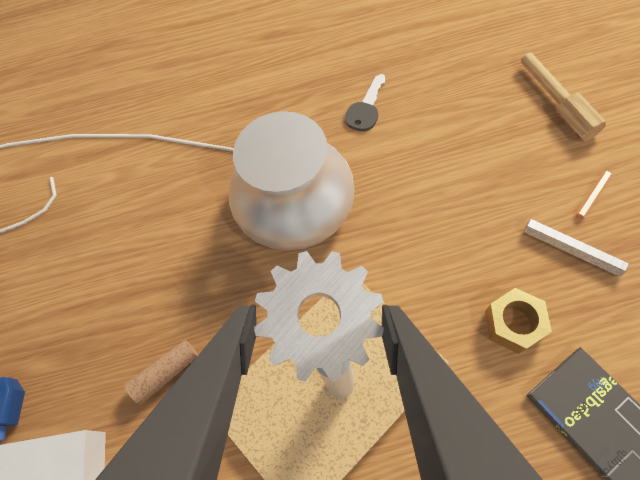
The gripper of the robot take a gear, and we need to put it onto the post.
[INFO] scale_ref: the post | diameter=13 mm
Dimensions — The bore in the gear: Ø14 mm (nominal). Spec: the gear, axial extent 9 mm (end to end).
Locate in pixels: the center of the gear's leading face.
[319, 316]
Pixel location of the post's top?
[332, 359]
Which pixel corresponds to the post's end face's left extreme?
[314, 359]
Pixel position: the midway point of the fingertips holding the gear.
[318, 319]
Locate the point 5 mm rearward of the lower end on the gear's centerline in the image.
[319, 315]
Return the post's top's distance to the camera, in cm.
18.3 cm
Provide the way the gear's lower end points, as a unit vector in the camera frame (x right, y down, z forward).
[0.00, 0.24, 0.97]
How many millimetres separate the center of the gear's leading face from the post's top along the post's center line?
Hard to tell from nearly end-on: roughly 4 to 23 mm. A side view would help.
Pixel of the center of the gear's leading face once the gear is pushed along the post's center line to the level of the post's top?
[323, 329]
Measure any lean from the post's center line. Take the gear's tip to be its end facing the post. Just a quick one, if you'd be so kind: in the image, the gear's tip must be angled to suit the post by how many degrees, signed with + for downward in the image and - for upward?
+11°
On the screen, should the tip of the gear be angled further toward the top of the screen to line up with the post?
No
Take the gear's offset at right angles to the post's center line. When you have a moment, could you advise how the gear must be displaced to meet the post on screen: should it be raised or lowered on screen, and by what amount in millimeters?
Lowered, 10.8 mm
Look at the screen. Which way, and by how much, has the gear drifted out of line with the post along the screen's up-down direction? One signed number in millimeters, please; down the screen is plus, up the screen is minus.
-10.8 mm
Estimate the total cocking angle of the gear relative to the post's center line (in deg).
12°
